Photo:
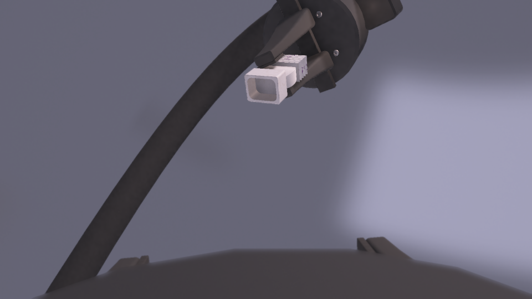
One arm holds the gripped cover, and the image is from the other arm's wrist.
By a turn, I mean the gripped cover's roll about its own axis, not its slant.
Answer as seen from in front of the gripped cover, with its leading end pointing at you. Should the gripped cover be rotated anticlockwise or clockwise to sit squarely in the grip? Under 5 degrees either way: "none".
Anticlockwise
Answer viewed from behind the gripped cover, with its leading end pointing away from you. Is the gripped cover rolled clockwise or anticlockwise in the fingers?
Anticlockwise
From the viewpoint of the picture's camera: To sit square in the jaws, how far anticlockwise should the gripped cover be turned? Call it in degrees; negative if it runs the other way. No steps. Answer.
23
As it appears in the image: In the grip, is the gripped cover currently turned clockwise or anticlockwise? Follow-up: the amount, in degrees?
23 degrees clockwise
